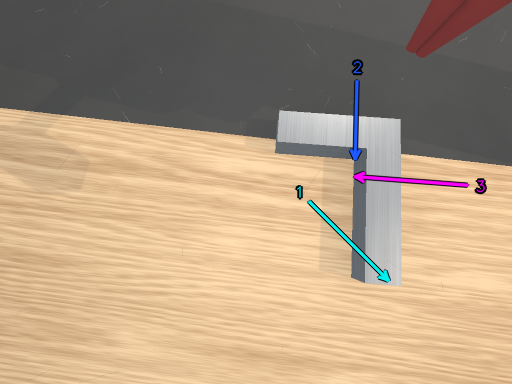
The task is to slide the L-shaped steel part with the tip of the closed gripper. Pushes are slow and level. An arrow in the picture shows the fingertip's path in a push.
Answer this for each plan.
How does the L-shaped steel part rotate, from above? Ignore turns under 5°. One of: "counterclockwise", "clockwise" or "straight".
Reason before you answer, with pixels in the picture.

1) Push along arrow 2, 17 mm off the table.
Center of mass: (354, 176)
Path: (356, 81) to (355, 158)
Looking along the push, its line passes 1 mm right of the center of mass.
That leaves almost no lever to turn it.
Answer: straight
